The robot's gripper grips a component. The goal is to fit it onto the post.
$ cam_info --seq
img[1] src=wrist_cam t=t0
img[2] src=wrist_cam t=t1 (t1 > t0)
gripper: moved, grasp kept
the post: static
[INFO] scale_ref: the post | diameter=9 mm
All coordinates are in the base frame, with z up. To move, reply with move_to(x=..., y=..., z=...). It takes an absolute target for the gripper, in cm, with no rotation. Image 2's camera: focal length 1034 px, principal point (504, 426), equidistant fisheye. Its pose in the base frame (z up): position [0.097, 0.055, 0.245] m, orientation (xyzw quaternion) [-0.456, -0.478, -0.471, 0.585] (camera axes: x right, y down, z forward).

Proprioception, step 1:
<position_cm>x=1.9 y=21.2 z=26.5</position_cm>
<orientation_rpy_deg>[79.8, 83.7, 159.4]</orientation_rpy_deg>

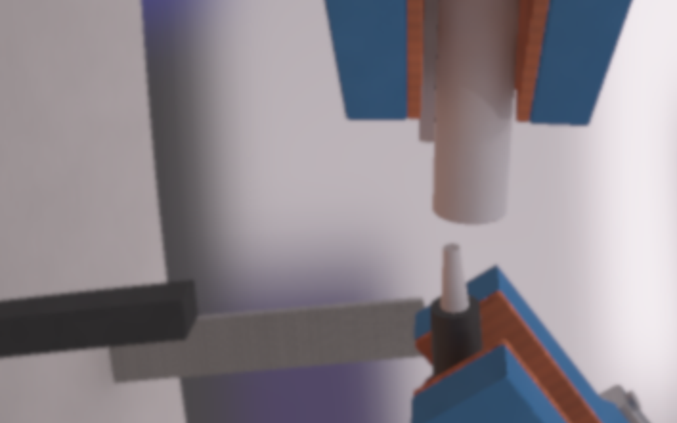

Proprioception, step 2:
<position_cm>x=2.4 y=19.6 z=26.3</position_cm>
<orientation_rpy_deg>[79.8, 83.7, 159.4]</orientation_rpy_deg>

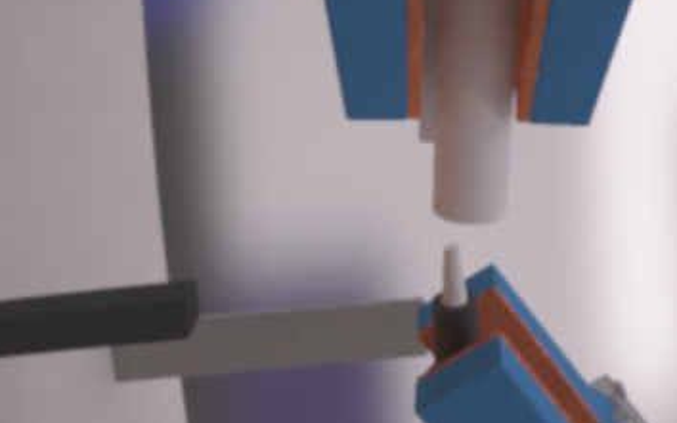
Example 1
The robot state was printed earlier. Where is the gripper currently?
x=2.4 y=19.6 z=26.3
